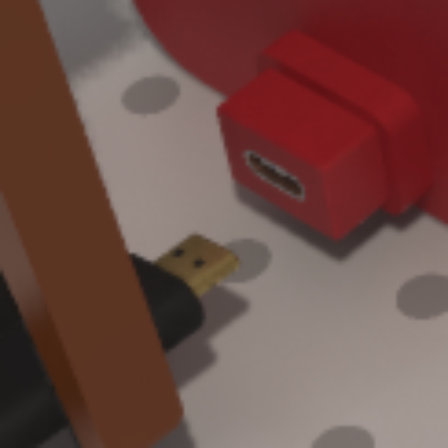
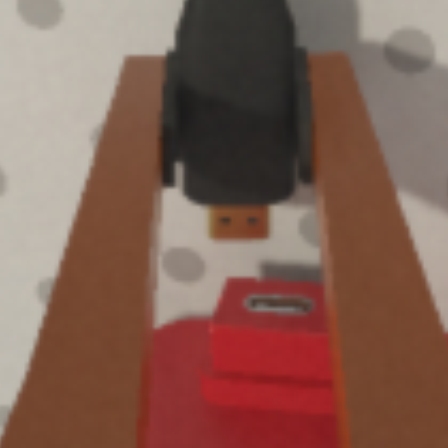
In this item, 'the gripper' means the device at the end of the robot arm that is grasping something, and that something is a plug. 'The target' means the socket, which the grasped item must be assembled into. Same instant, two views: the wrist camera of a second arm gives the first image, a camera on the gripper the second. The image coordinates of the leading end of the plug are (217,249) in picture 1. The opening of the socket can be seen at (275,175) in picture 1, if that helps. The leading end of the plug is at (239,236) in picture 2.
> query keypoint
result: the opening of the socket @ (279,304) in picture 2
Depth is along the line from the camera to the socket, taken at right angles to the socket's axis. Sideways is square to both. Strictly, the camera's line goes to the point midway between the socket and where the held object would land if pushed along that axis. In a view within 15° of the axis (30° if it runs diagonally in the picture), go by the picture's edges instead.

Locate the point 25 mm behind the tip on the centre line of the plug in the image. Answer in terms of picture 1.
(22,389)

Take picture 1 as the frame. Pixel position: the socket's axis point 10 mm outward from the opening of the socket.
(206,228)

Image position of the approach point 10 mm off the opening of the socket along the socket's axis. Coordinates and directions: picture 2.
(275,246)

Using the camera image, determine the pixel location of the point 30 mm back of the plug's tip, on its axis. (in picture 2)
(236,36)

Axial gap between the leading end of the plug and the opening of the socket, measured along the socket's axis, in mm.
12.2 mm

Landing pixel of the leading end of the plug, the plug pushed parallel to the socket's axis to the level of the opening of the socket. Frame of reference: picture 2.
(245,307)

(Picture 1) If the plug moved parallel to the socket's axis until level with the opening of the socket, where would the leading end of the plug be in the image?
(301,183)

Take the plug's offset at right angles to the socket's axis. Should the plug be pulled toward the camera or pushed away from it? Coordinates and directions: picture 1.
pushed

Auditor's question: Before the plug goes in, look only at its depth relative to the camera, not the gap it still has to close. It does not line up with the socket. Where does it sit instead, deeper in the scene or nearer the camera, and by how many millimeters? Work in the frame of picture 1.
Nearer the camera, 3.9 mm

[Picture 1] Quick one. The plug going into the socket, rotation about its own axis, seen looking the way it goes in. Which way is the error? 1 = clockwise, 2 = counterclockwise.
2

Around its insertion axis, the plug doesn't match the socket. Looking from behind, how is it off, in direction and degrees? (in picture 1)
Counter-clockwise by 13°

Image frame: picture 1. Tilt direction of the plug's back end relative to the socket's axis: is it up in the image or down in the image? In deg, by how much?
Up, 2°

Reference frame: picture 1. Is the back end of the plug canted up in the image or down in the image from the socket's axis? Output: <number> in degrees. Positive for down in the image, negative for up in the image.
-2

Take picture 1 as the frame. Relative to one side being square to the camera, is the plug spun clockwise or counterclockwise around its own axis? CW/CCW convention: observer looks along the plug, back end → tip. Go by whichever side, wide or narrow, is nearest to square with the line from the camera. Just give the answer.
Clockwise
